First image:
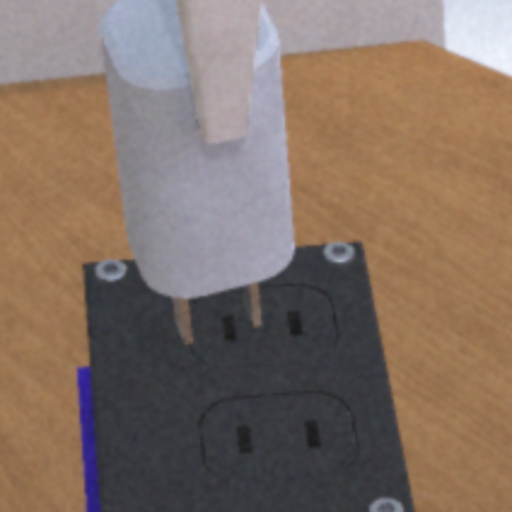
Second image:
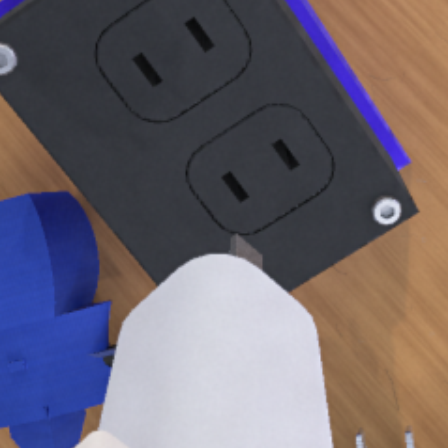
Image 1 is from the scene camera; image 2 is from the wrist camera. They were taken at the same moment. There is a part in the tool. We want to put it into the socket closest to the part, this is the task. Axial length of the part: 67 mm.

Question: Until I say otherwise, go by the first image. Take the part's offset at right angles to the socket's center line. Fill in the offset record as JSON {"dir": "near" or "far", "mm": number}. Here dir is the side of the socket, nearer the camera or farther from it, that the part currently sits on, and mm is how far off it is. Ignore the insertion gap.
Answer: {"dir": "near", "mm": 1.2}

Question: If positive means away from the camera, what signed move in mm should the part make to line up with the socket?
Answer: +1.2 mm

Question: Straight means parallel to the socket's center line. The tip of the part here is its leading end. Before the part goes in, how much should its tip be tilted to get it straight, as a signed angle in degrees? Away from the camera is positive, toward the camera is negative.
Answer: -2°

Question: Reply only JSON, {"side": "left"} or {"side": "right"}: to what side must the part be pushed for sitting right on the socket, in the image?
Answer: {"side": "right"}

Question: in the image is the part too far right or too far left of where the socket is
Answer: too far left

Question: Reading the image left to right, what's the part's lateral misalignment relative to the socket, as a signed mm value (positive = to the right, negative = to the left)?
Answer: -10.3 mm

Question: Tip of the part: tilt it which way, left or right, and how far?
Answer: 3° to the left

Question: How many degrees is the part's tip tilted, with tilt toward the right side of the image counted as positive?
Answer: 3°

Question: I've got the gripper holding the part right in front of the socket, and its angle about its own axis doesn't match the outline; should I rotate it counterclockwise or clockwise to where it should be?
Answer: Rotate it 11° clockwise.

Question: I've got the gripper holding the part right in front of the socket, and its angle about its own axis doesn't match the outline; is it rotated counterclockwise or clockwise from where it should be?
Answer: It's rotated 11° counterclockwise from where it should be.
